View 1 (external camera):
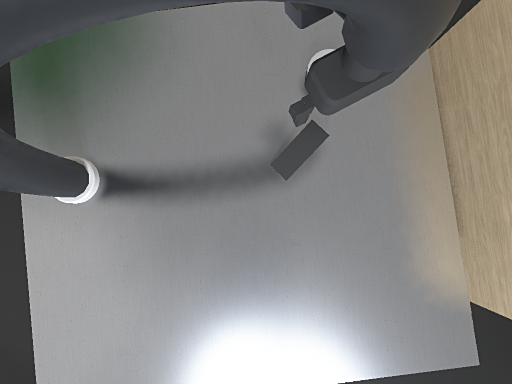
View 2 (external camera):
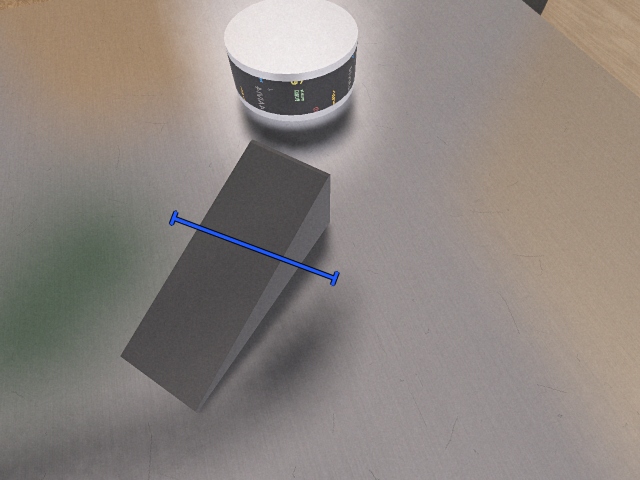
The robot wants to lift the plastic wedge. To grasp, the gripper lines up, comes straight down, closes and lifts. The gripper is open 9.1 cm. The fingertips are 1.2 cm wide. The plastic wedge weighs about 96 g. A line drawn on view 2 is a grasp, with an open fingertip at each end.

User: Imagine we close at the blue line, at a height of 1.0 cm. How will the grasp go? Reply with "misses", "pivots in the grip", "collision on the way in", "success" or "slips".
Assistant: success

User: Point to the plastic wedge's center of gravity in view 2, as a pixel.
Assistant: [250, 246]
